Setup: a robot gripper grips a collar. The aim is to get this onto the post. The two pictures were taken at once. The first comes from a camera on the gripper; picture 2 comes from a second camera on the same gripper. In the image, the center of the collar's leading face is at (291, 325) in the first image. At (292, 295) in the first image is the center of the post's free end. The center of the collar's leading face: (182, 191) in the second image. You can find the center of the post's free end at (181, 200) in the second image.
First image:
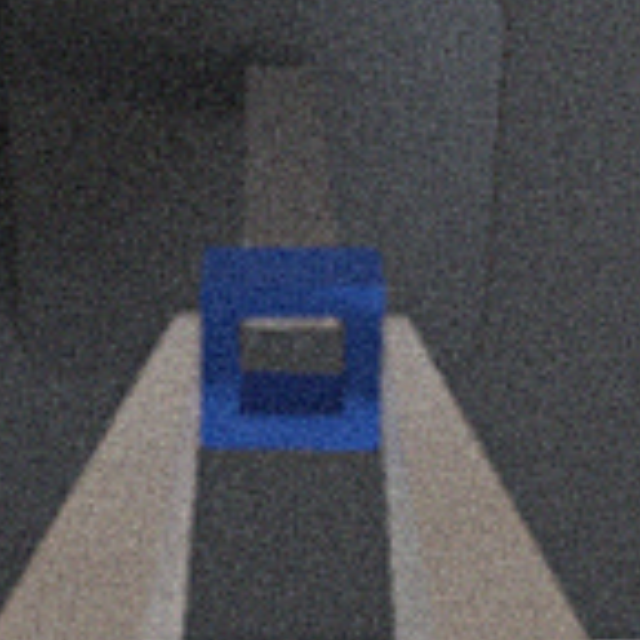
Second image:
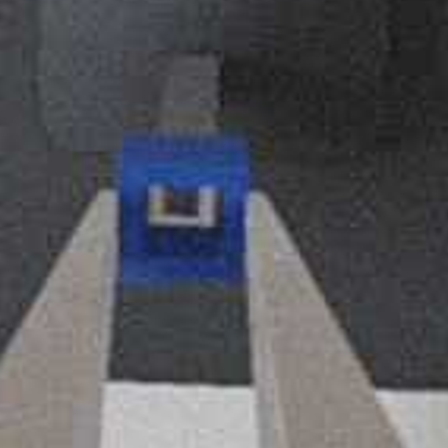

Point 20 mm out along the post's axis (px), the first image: (298, 399)
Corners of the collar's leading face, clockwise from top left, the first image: (204, 244), (381, 247), (375, 403), (206, 401)
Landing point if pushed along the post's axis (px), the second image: (182, 185)
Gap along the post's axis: 0.002 m
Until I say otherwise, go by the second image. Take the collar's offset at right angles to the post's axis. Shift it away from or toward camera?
Away
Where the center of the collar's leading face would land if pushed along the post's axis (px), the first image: (291, 315)
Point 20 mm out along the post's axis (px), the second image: (175, 265)
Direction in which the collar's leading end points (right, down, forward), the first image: [-0.03, -0.35, 0.94]
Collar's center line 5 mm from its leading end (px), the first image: (291, 348)
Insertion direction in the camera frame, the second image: [0.01, -0.31, 0.95]
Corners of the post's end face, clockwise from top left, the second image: (164, 183), (200, 184), (199, 217), (163, 216)
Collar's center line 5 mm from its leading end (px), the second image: (181, 207)
